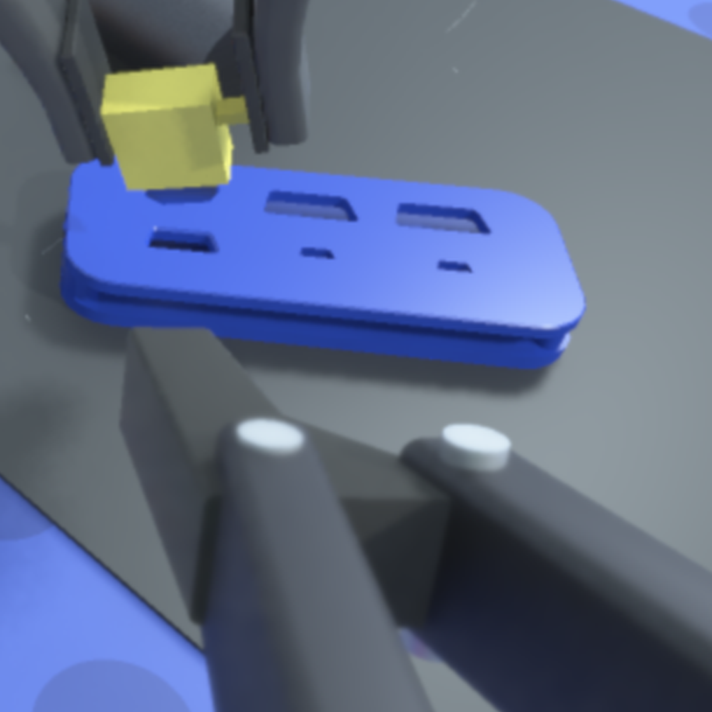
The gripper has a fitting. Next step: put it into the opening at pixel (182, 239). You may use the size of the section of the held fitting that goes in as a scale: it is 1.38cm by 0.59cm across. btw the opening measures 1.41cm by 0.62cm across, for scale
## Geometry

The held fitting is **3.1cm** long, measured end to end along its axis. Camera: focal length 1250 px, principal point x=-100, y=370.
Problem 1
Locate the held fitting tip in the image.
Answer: x=186, y=194
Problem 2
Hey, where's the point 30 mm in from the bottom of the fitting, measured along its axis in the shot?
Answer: x=157, y=92
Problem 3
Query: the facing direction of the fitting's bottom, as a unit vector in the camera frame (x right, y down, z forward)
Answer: [0.35, 0.47, 0.81]
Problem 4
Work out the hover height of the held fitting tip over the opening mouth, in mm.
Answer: 20 mm
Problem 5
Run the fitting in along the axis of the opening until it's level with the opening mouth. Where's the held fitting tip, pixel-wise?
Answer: x=169, y=275
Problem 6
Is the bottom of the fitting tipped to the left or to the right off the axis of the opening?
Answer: Right
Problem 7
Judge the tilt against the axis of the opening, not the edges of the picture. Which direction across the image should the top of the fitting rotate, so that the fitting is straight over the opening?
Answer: Right
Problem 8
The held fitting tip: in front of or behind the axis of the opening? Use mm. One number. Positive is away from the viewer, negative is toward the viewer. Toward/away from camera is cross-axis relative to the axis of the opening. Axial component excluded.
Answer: -12
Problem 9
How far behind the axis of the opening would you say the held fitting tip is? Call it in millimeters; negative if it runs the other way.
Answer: -12
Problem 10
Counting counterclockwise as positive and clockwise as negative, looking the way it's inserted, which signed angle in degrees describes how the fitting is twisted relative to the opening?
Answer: -5°
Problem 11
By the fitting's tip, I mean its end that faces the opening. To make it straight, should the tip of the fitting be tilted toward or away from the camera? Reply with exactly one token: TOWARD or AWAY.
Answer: TOWARD
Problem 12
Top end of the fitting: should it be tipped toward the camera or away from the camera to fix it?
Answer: away
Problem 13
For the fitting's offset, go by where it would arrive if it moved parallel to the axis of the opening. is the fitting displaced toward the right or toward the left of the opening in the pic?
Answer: toward the left
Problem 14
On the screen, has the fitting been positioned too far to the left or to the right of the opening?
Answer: It has been positioned too far to the left.
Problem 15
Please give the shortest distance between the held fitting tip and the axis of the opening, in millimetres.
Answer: 12 mm
